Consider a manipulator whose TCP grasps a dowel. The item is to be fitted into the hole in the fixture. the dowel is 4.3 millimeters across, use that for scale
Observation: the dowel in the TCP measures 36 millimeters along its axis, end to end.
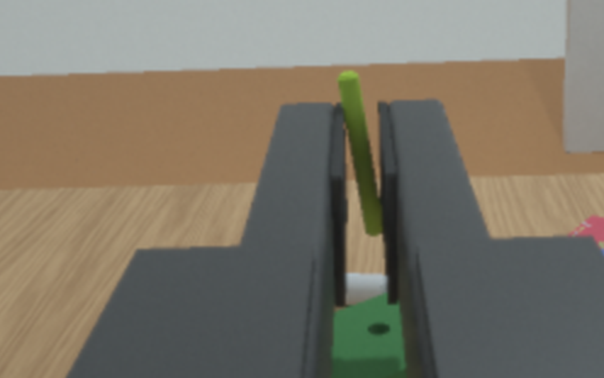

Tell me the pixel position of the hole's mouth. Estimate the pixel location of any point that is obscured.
x=378, y=328
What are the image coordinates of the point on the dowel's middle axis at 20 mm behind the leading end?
x=360, y=146
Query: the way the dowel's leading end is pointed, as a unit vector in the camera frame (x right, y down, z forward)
[0.16, 0.94, 0.31]
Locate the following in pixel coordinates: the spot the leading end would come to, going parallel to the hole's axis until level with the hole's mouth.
x=379, y=328
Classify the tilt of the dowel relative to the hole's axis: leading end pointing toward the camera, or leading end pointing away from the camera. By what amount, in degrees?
0.2 deg away
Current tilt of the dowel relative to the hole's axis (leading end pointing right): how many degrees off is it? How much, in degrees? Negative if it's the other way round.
7.0
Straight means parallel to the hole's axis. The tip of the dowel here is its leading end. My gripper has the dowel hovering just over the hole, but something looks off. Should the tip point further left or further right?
Further left.
